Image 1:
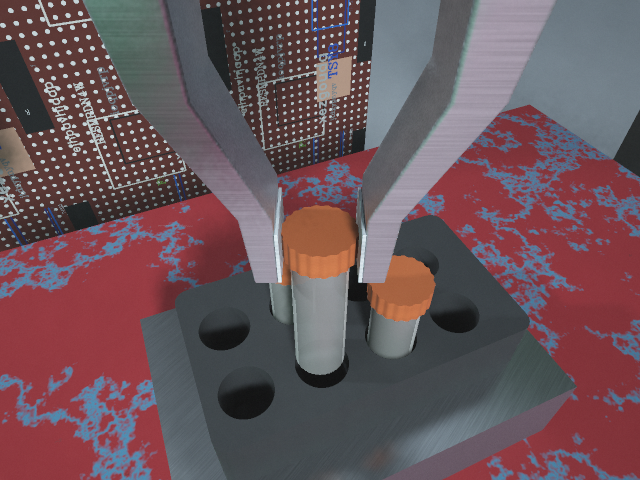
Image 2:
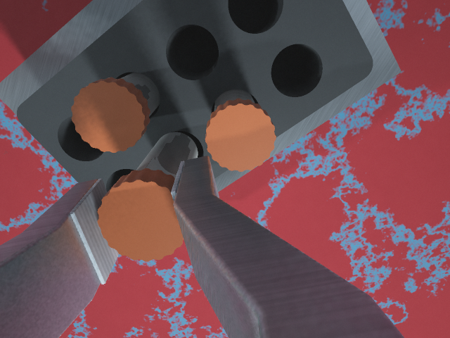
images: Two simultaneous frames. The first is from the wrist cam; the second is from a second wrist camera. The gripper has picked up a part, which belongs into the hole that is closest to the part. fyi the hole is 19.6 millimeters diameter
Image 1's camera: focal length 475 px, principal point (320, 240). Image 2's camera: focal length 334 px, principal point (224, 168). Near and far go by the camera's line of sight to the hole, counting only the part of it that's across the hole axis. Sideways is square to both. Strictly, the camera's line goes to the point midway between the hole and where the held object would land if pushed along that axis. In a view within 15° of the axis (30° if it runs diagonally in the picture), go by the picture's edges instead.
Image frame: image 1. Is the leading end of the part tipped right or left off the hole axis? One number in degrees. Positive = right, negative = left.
0

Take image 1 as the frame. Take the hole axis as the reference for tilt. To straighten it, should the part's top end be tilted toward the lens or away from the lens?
Toward the lens, 3 degrees.

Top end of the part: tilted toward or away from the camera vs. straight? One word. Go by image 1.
away

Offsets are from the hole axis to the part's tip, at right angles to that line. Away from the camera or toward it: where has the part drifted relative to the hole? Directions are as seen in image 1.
Away from it

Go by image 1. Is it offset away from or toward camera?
Away
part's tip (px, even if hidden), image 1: (319, 354)
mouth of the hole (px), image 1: (321, 362)
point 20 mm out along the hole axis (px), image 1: (322, 331)
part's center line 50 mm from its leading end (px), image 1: (320, 254)
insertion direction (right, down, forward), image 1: [0.00, 0.70, 0.71]
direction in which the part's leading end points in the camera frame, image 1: [0.00, 0.74, 0.67]
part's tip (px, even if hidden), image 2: (176, 152)
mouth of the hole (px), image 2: (180, 153)
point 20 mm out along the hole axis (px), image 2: (174, 172)
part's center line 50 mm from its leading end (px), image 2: (151, 205)
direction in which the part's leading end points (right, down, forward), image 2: [0.00, -0.33, 0.95]
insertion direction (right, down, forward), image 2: [-0.01, -0.38, 0.93]
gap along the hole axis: 2.6 mm
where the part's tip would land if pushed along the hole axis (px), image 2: (177, 150)
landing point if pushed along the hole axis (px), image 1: (319, 358)

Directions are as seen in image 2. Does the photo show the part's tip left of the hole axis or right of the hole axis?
left

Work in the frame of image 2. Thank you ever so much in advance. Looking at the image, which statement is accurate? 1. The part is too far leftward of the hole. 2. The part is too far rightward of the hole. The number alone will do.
1
